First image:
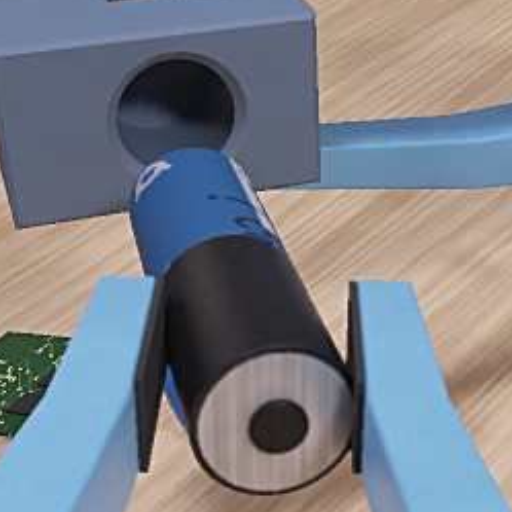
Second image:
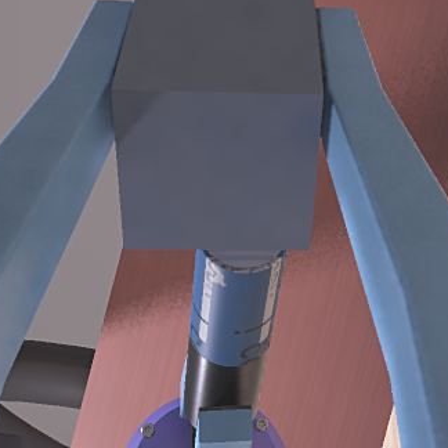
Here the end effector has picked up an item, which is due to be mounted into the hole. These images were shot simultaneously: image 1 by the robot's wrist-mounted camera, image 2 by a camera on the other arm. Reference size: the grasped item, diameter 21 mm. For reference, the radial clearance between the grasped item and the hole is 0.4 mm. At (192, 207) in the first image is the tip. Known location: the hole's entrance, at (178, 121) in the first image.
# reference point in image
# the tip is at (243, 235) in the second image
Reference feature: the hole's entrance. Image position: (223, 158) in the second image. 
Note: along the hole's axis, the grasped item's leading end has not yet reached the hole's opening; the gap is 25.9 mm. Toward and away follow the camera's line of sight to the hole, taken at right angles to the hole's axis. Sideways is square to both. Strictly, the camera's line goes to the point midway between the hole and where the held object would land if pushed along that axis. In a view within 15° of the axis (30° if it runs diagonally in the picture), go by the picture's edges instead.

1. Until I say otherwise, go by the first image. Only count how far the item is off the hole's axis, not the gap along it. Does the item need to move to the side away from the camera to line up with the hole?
No

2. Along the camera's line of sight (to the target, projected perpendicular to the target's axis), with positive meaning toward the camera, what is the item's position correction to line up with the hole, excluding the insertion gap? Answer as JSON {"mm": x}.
{"mm": 2.9}

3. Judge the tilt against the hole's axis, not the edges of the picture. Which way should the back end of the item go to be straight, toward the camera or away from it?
Away from the camera, by 5°.

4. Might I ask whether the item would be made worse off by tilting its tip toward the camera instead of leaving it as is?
No

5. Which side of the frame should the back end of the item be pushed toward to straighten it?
Right

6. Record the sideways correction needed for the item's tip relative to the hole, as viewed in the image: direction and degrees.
Left, 2°

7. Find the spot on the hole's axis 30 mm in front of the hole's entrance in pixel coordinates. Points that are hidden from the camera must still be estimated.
(218, 189)

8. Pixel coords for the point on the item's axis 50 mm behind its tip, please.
(247, 346)

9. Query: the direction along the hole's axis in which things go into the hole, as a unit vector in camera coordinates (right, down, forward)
[-0.34, -0.51, 0.79]

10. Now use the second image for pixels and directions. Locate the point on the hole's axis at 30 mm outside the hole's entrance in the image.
(222, 259)

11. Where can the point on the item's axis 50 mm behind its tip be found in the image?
(226, 359)

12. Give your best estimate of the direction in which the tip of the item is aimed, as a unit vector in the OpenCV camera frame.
[0.15, -0.79, -0.59]

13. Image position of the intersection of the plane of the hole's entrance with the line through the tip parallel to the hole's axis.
(246, 147)

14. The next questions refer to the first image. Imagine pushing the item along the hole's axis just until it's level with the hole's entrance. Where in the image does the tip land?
(161, 147)
